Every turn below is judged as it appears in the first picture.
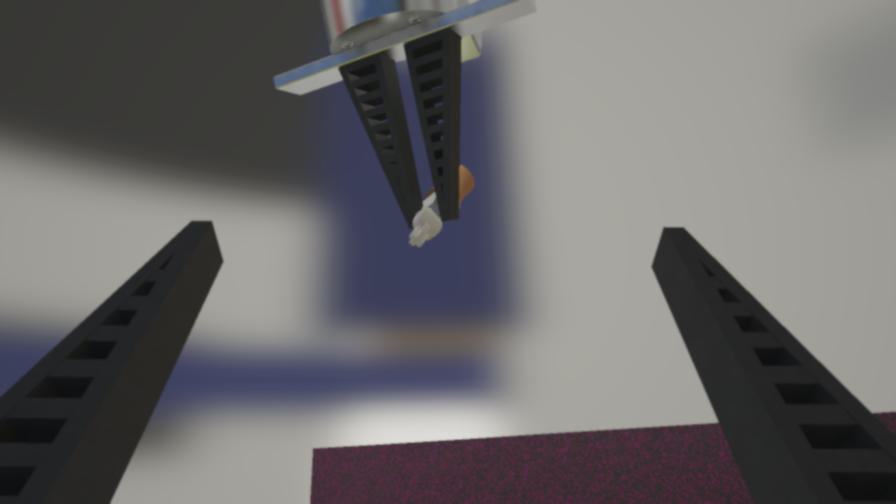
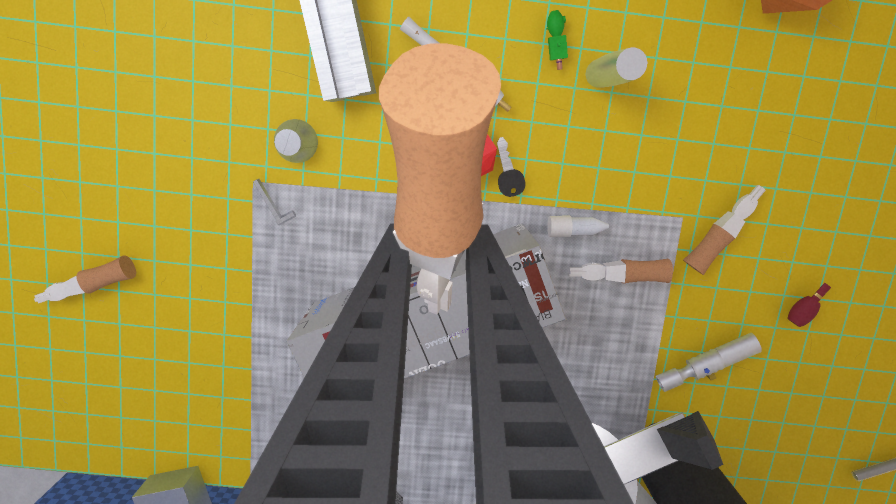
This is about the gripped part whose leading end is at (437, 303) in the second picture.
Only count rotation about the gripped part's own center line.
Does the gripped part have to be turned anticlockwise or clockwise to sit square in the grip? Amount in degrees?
24° clockwise

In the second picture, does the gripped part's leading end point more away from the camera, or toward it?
Away
